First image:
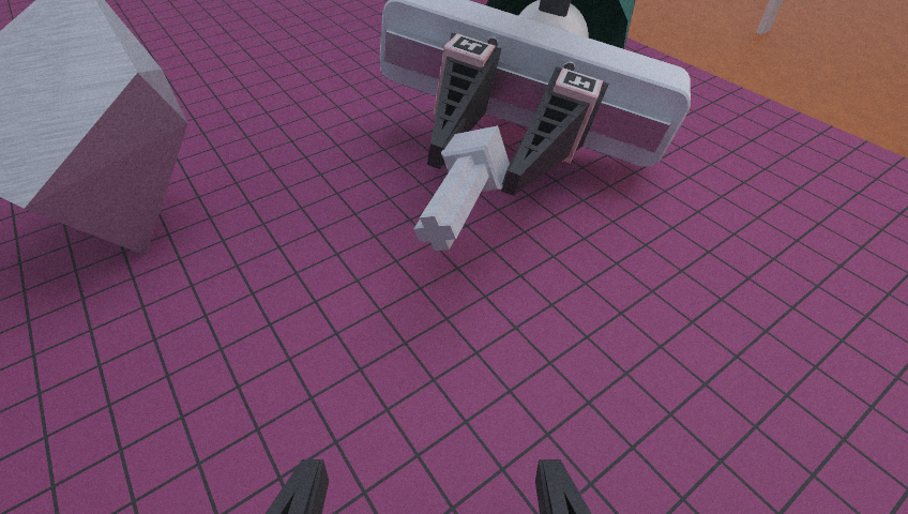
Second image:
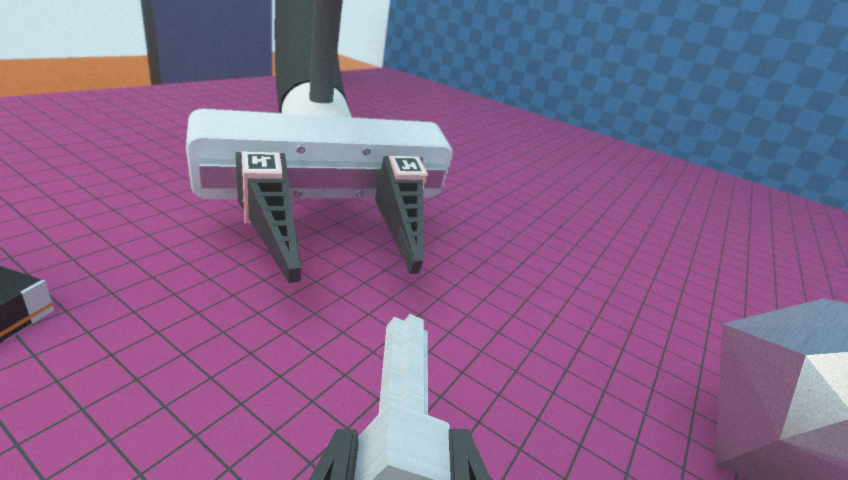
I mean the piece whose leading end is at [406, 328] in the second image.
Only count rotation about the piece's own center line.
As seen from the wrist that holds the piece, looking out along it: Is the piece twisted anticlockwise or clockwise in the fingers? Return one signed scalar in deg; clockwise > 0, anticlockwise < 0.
31

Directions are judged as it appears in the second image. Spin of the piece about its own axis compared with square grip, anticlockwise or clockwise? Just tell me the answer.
Clockwise
